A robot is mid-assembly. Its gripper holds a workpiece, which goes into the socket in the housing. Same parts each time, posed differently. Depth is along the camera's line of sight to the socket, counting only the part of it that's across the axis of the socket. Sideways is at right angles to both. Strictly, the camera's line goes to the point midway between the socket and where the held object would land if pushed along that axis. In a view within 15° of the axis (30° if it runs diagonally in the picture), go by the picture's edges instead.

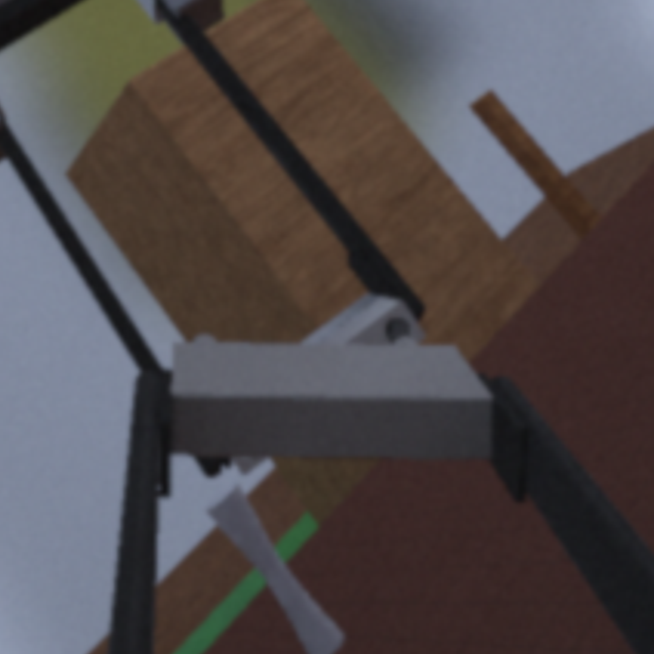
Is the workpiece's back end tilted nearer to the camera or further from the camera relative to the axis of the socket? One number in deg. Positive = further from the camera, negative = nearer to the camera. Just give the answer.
0
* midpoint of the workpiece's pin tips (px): [304, 347]
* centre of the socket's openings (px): [325, 386]
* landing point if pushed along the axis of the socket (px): [286, 338]

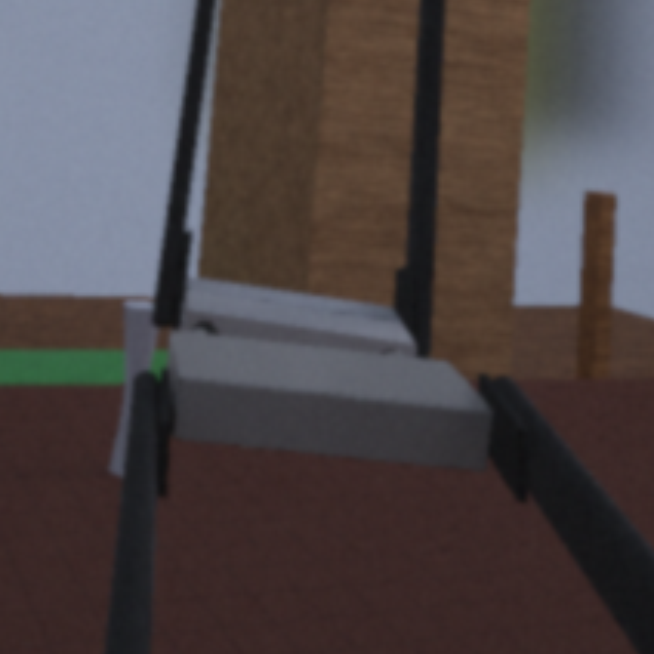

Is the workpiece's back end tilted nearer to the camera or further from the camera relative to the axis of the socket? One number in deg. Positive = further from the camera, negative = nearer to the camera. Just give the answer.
-1
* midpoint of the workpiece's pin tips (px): [295, 351]
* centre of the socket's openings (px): [298, 348]
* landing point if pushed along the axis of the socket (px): [289, 331]

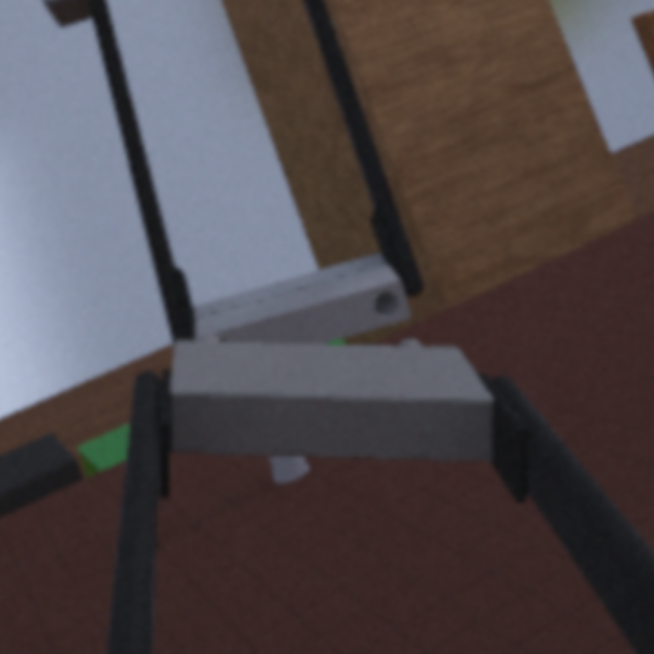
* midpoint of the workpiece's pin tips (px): [308, 347]
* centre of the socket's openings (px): [303, 328]
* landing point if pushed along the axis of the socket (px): [291, 299]

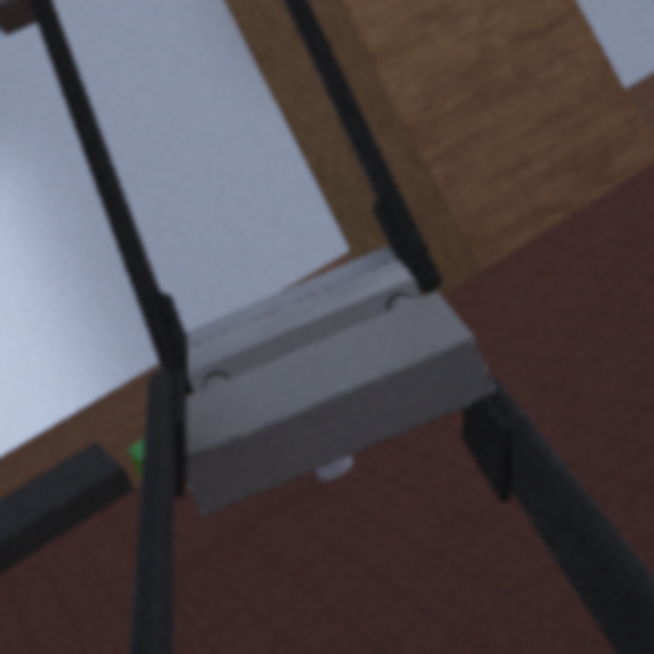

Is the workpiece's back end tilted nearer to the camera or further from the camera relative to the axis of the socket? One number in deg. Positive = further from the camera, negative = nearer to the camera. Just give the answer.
0
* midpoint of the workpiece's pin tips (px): [309, 347]
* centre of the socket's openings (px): [309, 346]
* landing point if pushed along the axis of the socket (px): [309, 346]

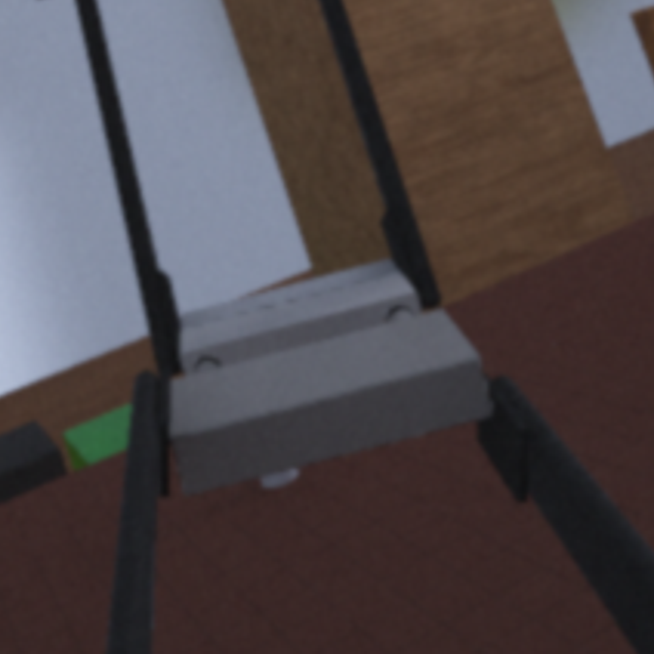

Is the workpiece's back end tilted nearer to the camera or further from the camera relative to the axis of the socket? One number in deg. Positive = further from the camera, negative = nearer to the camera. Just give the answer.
0
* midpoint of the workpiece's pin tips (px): [304, 347]
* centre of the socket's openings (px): [303, 344]
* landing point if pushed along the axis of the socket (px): [303, 344]

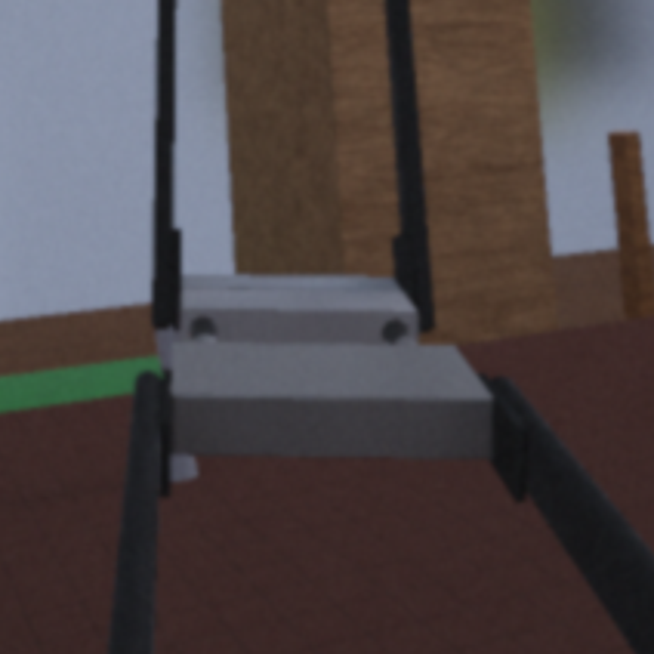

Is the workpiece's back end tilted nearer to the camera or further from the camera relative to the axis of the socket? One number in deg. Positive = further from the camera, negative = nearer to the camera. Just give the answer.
0
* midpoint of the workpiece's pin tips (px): [304, 347]
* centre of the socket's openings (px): [299, 331]
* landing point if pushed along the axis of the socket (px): [299, 331]

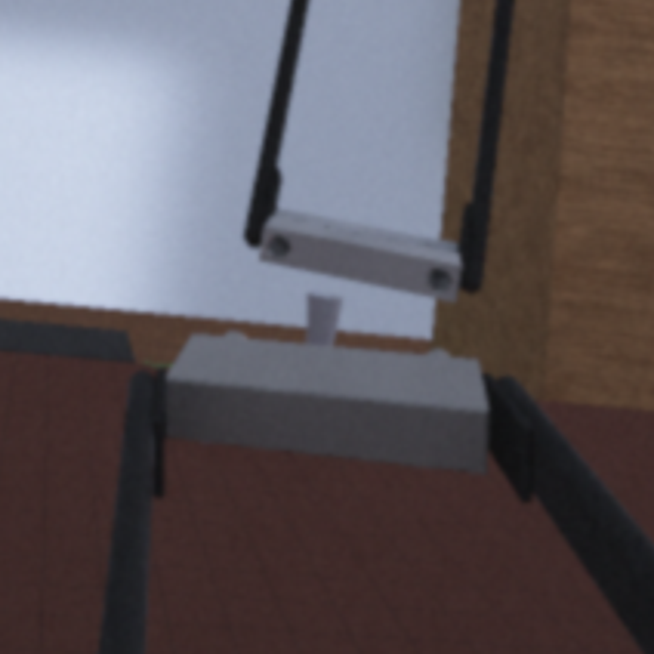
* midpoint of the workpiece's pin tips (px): [334, 351]
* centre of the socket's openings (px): [357, 263]
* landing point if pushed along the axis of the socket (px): [354, 280]

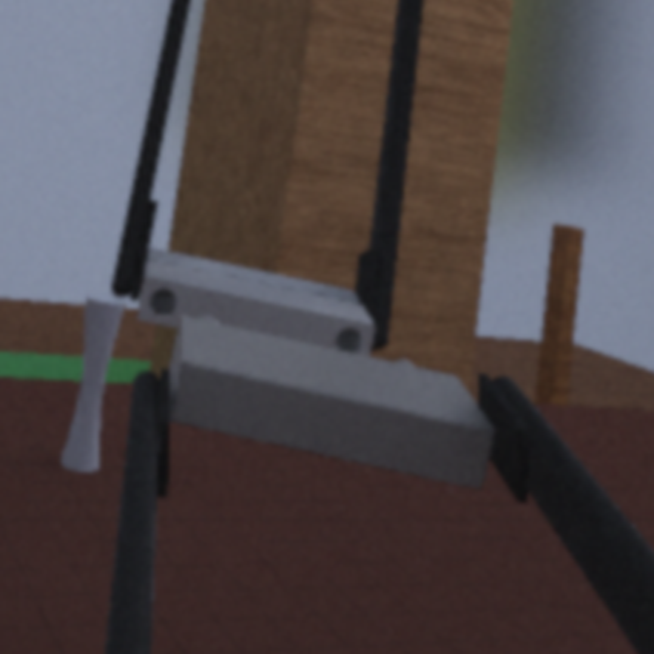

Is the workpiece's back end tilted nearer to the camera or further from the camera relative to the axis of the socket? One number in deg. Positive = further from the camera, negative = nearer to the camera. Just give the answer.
-1
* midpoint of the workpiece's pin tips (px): [304, 349]
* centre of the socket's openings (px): [256, 322]
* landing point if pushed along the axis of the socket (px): [297, 332]
